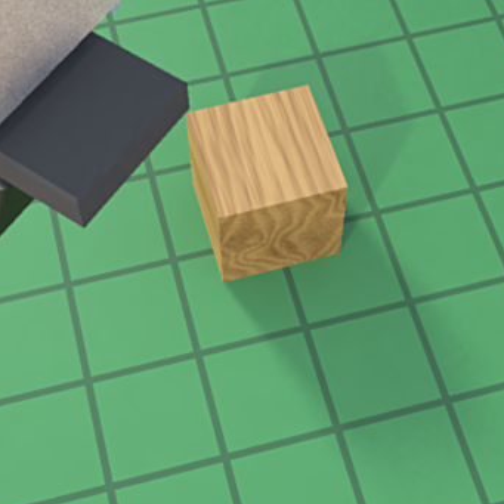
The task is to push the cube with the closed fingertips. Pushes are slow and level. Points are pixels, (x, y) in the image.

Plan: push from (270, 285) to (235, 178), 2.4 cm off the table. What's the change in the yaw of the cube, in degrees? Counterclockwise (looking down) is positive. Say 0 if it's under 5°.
-50
